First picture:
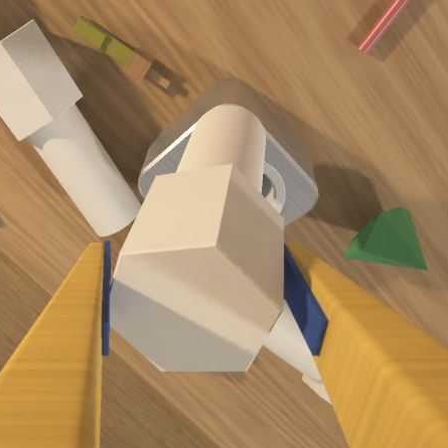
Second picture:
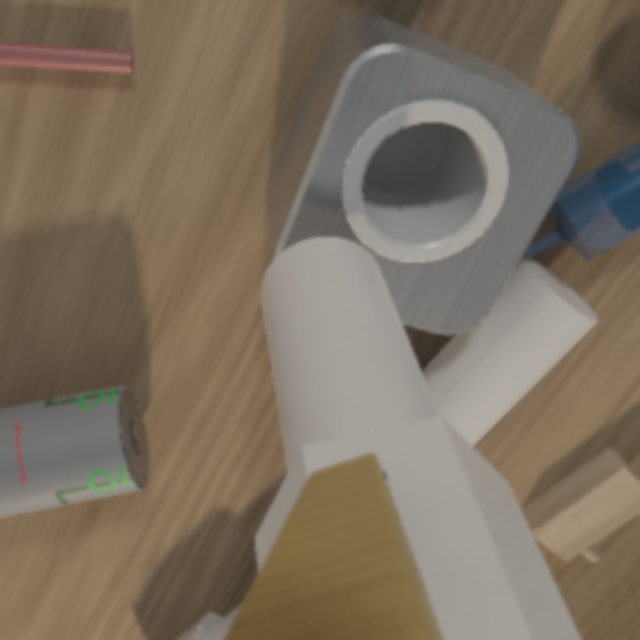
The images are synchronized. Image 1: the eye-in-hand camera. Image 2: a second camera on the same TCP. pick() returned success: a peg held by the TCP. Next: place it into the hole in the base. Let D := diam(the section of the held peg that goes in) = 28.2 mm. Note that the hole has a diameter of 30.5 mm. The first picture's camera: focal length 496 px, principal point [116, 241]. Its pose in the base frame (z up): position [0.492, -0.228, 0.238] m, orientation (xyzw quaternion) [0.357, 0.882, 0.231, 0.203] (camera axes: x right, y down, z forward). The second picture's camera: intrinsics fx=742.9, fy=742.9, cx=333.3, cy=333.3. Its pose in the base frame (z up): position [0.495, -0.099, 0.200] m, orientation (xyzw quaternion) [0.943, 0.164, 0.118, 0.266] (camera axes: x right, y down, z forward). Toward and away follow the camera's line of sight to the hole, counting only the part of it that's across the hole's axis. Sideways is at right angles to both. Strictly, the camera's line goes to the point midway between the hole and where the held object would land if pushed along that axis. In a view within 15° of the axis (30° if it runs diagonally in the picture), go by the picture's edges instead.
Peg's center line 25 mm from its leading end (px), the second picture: [340, 358]
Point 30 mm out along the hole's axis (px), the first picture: [238, 234]
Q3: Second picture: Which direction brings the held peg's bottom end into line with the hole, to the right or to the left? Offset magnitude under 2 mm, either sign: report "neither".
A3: Right
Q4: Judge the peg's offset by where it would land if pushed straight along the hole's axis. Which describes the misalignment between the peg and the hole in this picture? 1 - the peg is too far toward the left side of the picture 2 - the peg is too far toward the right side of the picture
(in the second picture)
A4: 1
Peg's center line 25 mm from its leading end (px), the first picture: [221, 168]
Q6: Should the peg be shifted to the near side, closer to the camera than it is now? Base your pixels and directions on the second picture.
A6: Yes
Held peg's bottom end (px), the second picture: [321, 290]
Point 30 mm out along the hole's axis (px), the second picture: [462, 243]
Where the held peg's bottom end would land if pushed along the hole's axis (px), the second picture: [315, 264]
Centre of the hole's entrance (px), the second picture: [426, 187]
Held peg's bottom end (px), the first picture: [228, 140]
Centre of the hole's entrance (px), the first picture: [238, 197]
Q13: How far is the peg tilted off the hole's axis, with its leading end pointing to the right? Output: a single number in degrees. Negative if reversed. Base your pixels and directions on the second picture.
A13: -0.1
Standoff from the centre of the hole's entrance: 13 mm
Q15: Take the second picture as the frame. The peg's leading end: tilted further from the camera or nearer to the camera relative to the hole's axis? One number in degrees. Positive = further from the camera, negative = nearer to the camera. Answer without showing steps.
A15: -4.6
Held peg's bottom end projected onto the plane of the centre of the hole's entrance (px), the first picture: [228, 128]
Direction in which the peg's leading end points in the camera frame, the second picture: [-0.17, -0.60, 0.78]
